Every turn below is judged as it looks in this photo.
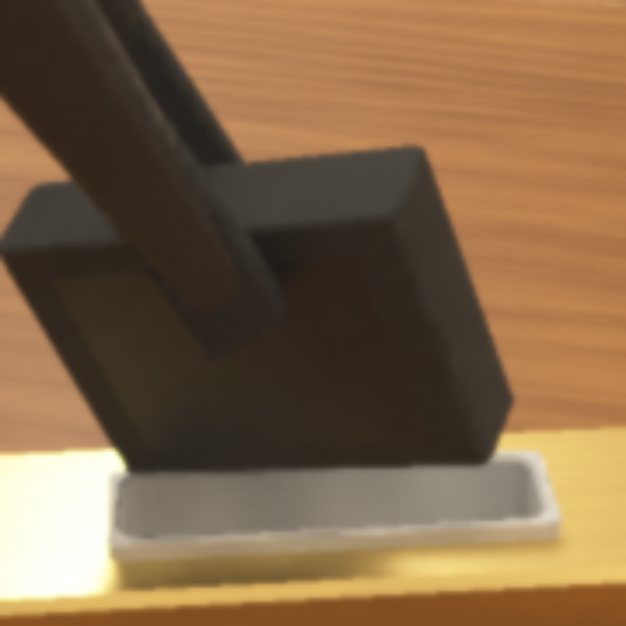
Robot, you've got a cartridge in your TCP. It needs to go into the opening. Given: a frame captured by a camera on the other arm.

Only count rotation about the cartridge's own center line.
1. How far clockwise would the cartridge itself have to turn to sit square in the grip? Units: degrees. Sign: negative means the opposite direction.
-29
